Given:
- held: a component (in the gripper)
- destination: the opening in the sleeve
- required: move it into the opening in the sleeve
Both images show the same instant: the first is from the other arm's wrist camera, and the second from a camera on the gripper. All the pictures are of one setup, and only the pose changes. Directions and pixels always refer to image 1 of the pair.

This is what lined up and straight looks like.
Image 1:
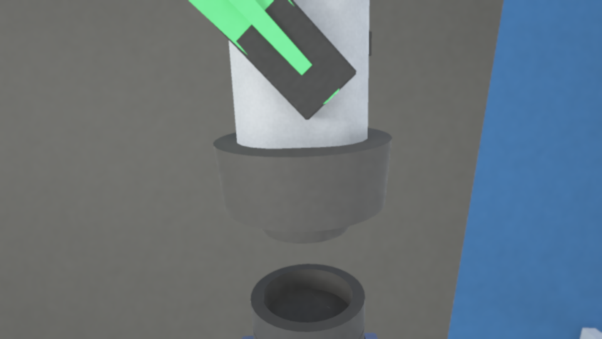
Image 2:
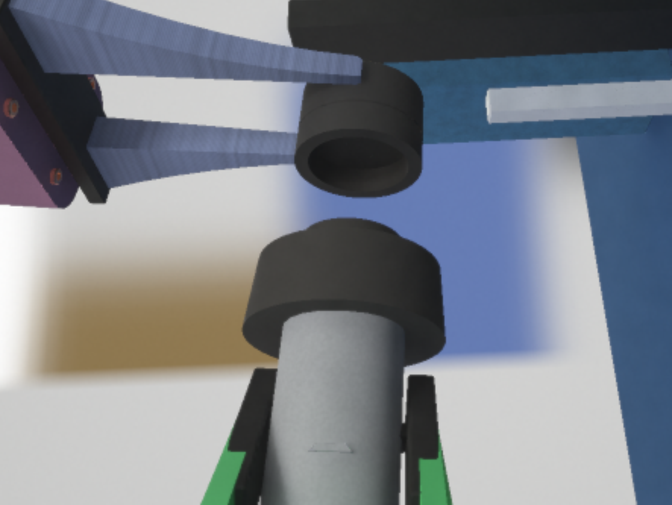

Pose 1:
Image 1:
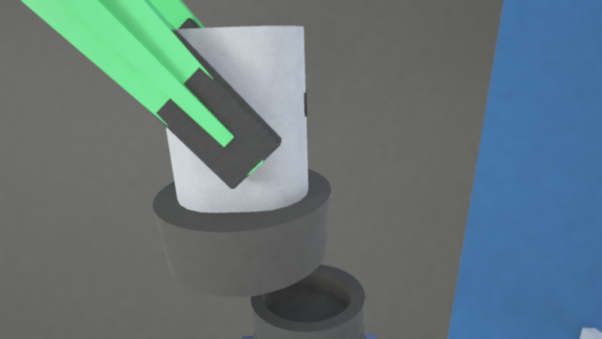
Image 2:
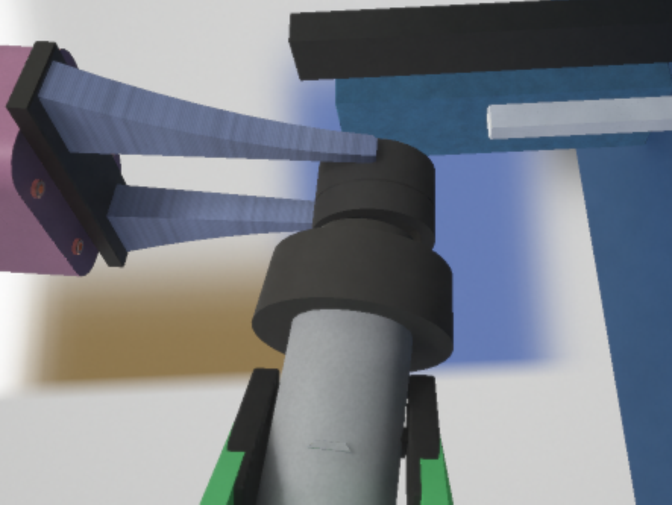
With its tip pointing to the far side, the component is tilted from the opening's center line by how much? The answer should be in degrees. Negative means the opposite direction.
4
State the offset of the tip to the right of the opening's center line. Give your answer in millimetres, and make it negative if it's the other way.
-17.0
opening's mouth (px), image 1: [307, 292]

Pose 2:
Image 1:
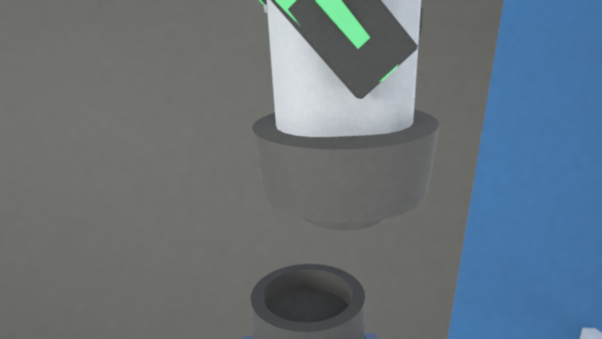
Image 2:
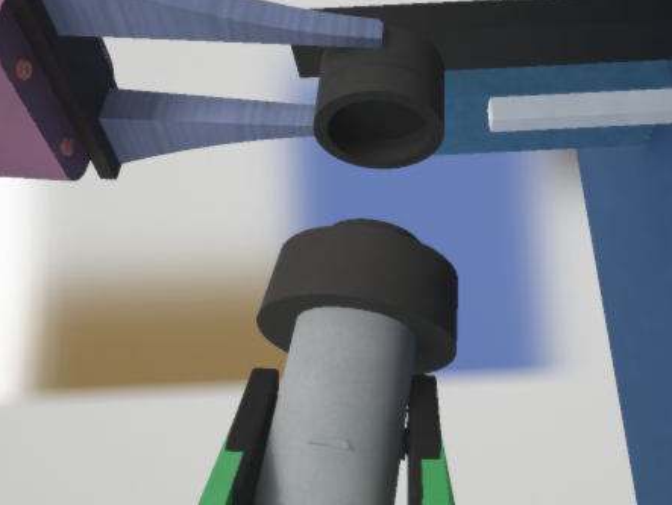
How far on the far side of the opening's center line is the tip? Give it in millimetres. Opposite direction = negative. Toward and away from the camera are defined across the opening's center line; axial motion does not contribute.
0.8
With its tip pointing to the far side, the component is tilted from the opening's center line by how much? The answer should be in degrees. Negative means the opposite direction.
6
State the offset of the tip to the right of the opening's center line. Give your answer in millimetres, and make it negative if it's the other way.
11.5
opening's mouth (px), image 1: [307, 292]

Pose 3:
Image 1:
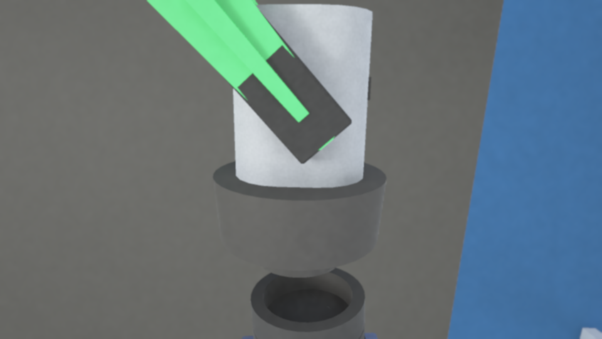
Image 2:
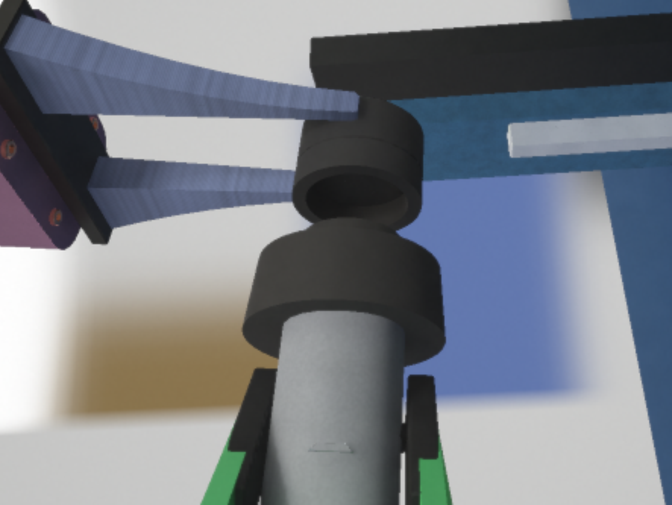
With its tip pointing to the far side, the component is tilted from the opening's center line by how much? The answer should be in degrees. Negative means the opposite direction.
0
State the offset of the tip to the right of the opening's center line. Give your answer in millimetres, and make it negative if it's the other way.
-2.3
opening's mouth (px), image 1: [307, 292]

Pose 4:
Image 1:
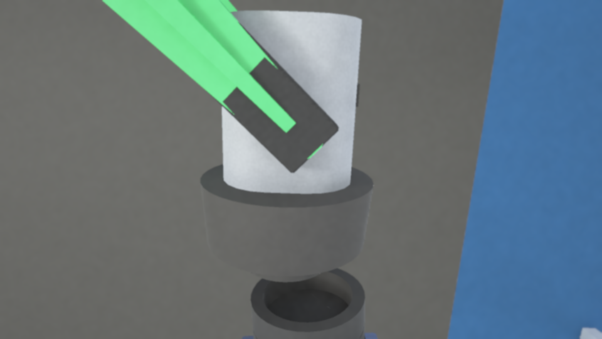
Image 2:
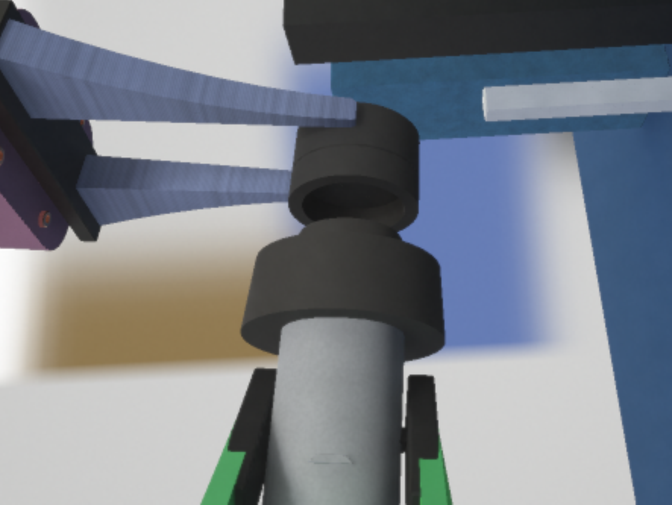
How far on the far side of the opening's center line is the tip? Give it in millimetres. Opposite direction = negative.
0.4
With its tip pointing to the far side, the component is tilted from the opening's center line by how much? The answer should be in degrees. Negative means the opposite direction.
0
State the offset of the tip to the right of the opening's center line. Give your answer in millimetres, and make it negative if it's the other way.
-6.4
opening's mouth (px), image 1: [307, 292]
